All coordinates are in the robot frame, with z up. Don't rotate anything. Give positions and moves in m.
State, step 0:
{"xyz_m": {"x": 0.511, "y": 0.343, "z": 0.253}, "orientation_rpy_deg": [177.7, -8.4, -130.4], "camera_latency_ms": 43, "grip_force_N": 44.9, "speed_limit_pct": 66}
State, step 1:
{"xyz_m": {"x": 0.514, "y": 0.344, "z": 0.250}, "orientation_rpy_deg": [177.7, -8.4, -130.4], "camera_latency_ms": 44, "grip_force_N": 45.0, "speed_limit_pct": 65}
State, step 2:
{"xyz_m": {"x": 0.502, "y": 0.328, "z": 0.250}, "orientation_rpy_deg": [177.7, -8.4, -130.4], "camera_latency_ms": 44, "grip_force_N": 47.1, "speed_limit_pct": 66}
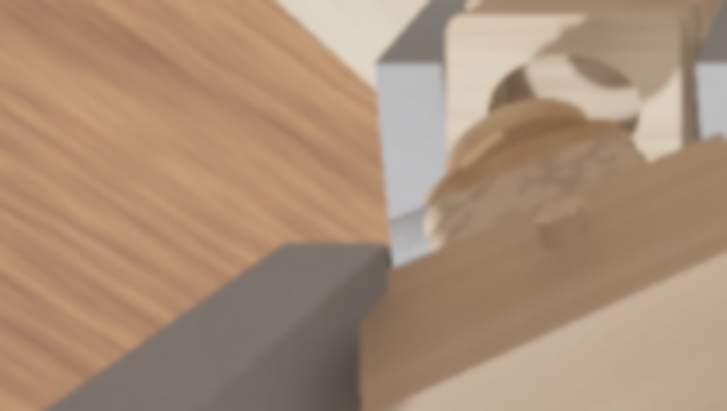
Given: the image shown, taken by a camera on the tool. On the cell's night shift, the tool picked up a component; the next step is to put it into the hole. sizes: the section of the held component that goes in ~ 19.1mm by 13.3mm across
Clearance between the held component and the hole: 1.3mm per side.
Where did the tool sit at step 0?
{"x": 0.511, "y": 0.343, "z": 0.253}

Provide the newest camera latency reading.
44 ms
